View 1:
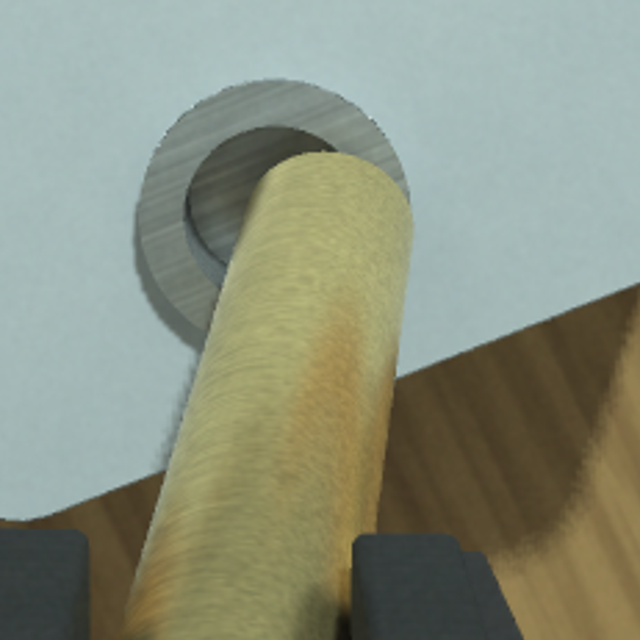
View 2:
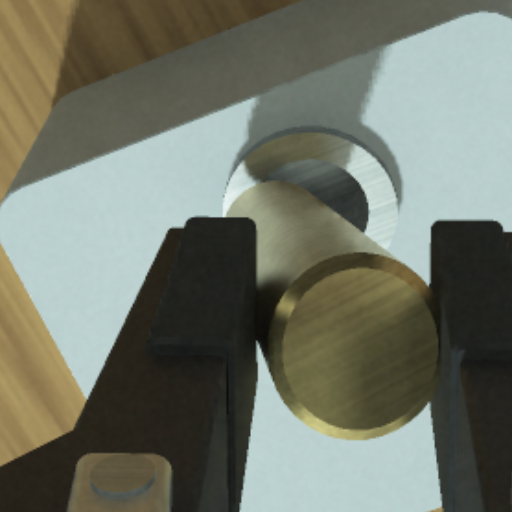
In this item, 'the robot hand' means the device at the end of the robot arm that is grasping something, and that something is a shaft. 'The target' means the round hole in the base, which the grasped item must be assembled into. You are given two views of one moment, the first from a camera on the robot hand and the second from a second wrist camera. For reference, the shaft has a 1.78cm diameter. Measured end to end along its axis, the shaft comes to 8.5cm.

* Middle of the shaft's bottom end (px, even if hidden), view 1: (330, 220)
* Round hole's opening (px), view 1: (274, 217)
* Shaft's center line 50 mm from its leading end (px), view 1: (265, 520)
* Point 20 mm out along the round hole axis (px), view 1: (276, 245)
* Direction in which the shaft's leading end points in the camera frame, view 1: [0.18, -0.46, 0.87]
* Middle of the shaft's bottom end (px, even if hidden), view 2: (274, 234)
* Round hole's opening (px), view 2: (310, 213)
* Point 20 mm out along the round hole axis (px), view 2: (308, 274)
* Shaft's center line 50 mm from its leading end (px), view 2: (313, 285)
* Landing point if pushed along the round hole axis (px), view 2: (276, 215)
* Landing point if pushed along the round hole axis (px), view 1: (328, 212)

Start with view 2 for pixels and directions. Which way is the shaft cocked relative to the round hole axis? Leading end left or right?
Left

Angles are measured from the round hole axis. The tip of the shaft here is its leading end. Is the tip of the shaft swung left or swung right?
It's swung left.

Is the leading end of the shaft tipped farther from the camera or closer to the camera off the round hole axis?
Farther

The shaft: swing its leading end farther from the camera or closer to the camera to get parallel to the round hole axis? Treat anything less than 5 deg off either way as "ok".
Closer

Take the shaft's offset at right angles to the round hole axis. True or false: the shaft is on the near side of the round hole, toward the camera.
False
